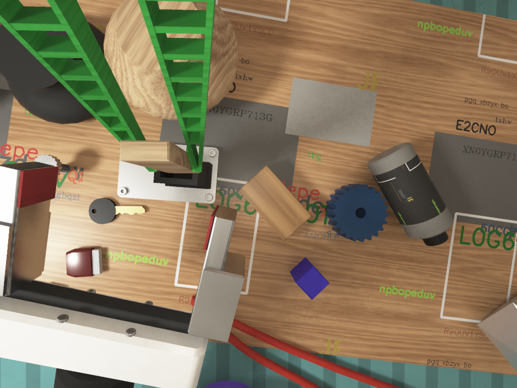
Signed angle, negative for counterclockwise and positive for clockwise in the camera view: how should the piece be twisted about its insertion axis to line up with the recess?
4°
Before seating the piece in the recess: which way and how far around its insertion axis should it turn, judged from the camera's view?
clockwise 4°
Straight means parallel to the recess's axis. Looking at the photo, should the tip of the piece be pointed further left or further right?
It should be pointed further left.
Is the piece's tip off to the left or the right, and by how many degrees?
The right, 2°
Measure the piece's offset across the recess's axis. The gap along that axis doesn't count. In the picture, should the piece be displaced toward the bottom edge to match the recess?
Yes
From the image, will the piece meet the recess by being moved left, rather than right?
Yes
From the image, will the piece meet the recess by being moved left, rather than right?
Yes
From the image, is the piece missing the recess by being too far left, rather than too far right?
No
